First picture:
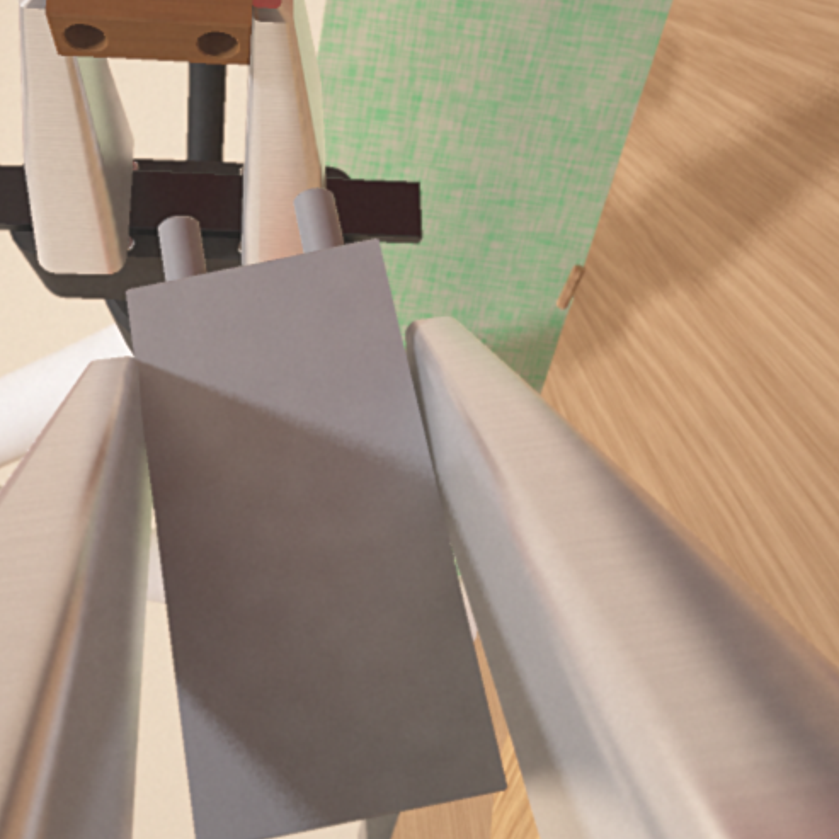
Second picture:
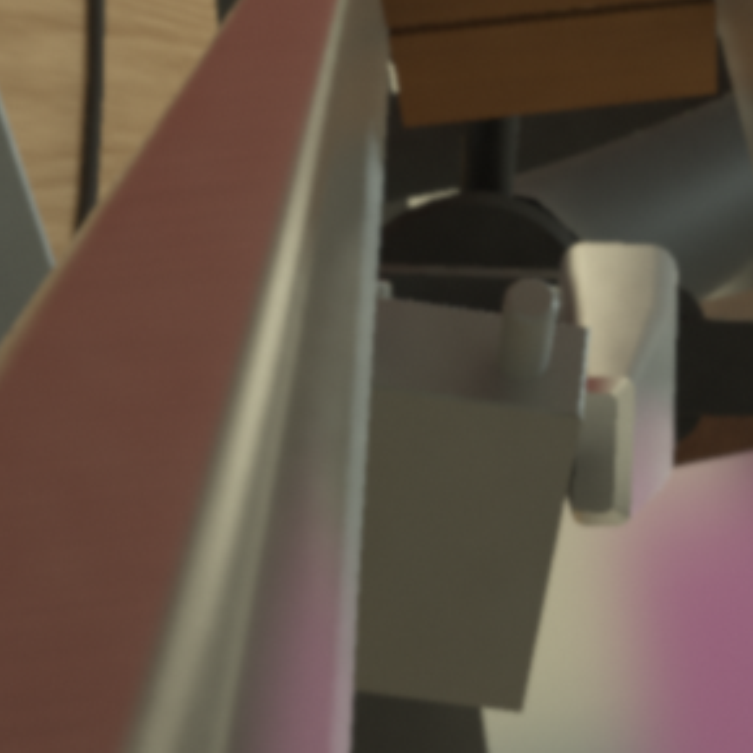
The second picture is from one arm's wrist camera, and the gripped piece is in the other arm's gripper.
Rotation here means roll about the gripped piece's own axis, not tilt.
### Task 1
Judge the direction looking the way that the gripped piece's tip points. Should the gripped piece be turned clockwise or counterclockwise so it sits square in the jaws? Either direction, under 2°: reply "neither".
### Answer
clockwise

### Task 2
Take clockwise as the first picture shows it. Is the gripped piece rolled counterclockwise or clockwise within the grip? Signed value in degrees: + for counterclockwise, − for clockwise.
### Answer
5
